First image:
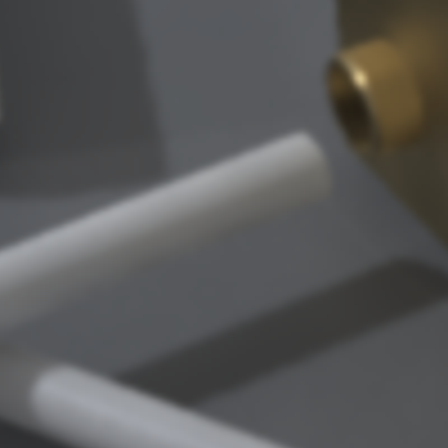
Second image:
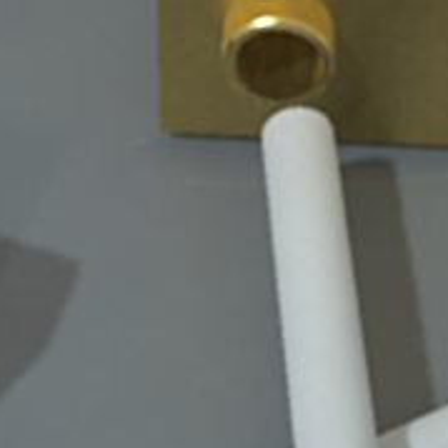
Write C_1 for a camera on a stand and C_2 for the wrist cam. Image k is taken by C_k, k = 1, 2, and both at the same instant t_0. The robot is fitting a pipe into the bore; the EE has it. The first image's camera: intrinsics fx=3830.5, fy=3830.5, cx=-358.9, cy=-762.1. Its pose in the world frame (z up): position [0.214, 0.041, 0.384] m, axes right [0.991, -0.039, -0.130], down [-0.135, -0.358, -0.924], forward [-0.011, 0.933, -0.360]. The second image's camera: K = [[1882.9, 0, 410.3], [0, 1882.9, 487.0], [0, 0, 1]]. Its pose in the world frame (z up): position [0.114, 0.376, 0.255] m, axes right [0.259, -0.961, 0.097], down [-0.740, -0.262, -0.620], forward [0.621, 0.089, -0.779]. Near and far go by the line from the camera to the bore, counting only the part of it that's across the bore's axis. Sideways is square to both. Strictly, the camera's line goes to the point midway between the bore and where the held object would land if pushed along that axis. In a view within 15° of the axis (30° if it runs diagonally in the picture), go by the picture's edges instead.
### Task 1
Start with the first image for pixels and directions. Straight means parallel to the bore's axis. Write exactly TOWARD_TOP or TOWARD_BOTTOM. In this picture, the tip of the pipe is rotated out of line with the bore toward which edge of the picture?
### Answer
TOWARD_TOP
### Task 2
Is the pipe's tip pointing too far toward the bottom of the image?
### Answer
No
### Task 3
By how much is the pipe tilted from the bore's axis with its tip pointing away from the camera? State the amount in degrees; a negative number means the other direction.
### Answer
3.7
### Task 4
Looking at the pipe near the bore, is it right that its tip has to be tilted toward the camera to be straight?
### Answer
Yes
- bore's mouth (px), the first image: (350,107)
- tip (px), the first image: (312,166)
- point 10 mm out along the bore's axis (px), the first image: (274,133)
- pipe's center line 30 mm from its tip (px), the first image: (90,255)
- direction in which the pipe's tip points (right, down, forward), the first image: [0.90, -0.26, 0.34]
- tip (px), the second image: (297,135)
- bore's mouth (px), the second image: (278,65)
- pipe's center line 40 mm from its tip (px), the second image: (330,402)
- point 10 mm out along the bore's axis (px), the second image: (278,124)
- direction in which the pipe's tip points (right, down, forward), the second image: [-0.12, -0.78, 0.61]
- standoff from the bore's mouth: 6.7 mm
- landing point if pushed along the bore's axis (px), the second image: (297,96)
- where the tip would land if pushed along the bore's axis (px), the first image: (362,149)
